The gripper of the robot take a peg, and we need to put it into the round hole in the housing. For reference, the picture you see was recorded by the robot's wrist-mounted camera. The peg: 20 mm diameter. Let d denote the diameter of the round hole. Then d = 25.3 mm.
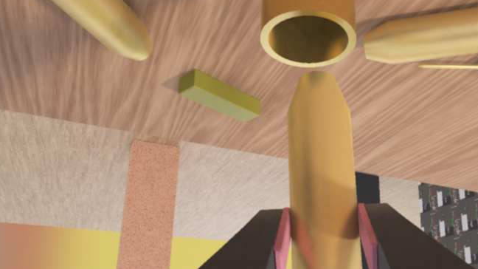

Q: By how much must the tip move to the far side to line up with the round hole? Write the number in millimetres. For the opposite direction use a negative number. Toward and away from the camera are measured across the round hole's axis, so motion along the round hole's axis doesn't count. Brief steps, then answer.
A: Tip at (316, 80), round hole at (308, 41)
Gap along the axis ≈ 9.9 mm
Pushed straight in, it lands at (316, 53)
Its miss has a component of 12.5 px to the far side
Scale that way ≈ 1.81 px/mm
Offset = 12.5 / 1.81 = 6.9 mm
Final answer: -6.9
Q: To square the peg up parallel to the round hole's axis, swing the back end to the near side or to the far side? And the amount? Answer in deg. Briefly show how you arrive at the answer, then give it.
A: If it were straight, the peg would be seen about 60° from end-on
It's seen about 59° from end-on
Its back end leans 60 - 59 = 1° to the near side, so its tip points to the far side
Final answer: far side, 1°
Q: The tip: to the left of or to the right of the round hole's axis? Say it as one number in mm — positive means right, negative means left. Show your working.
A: Tip at (316, 80), round hole at (308, 41)
Gap along the axis ≈ 9.9 mm
Pushed straight in, it lands at (316, 53)
Its miss has a component of 8.2 px right
Scale that way ≈ 3.11 px/mm
Offset = 8.2 / 3.11 = 2.6 mm
Final answer: 2.6
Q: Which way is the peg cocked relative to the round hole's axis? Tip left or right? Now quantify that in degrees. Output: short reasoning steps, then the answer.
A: Tip at (316, 80)
50 mm back along its center line: (324, 232)
If it were straight, that would be at (317, 233)
The difference has a component of 7.8 px right
At about 3.42 px/mm, that's 7.8 / 3.42 = 2.3 mm
Its back end leans asin(2.3 / 50) = 3° that way, so its tip points left
Final answer: left, 3°
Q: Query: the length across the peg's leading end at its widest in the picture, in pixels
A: 36 px
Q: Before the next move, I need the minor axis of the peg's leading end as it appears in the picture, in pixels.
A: 19 px
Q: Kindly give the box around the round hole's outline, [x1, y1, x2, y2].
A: [268, 15, 348, 63]
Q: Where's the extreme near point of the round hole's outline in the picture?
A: (308, 15)
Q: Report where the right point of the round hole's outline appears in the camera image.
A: (348, 41)
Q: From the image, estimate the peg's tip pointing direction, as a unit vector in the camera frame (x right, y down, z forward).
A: [-0.05, -0.95, 0.30]
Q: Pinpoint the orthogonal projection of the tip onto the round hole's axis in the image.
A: (308, 69)
